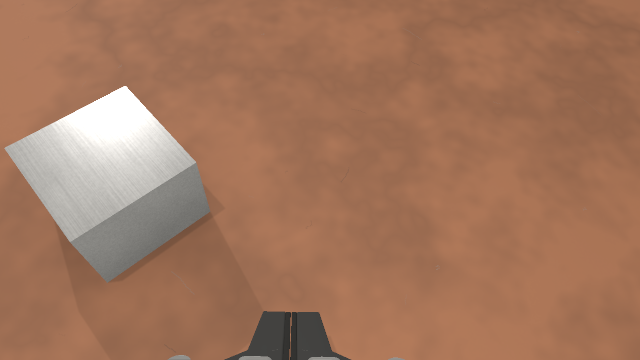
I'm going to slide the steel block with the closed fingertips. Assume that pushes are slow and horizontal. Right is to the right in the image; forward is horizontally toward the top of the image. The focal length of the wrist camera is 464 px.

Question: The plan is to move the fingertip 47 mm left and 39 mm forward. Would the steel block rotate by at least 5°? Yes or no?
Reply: No

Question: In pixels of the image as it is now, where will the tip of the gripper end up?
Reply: [141, 200]

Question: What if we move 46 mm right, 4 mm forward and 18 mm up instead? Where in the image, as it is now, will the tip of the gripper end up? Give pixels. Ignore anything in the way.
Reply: [483, 300]

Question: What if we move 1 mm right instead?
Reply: [294, 335]

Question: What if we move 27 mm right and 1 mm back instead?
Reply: [390, 341]

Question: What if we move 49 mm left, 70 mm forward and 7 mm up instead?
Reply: [148, 107]
